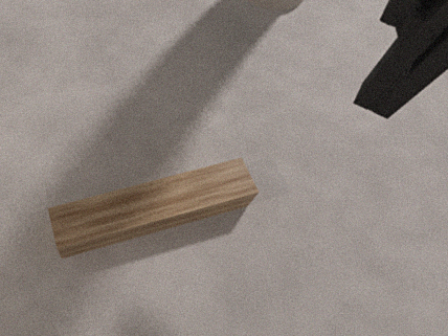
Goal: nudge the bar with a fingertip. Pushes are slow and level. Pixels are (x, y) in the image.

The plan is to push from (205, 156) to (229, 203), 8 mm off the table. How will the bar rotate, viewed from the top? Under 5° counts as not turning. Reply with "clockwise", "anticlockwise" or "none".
clockwise
